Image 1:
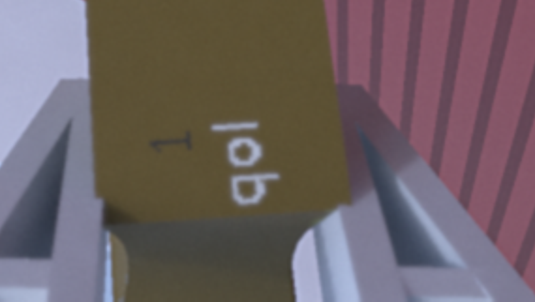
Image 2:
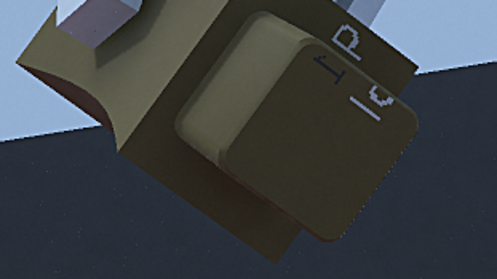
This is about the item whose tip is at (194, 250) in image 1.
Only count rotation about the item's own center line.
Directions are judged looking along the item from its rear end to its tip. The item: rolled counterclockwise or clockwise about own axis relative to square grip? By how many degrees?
5° counterclockwise
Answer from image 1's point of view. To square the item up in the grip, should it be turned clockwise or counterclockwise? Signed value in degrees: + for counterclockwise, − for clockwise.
-5
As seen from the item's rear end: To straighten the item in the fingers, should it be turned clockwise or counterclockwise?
Clockwise
